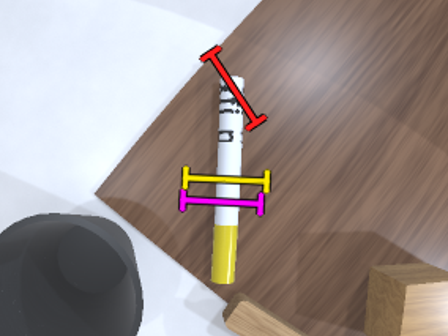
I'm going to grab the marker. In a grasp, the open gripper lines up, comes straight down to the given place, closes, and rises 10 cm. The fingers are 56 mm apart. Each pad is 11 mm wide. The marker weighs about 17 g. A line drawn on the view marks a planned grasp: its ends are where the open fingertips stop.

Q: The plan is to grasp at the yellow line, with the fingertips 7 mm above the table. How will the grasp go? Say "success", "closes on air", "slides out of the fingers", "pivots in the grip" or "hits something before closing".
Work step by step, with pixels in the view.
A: Open fingertips: [185, 177] and [266, 181]
Way in: clear.
The fingers overlap it by 9 mm from their tips.
Width at the pads: 15 mm
Once gripped, the pads press on it head-on.
Weight: about 17 g
Center of mass: [228, 180], 1 mm horizontally from the middle of where it's gripped
The pads can hold that.
Answer: success
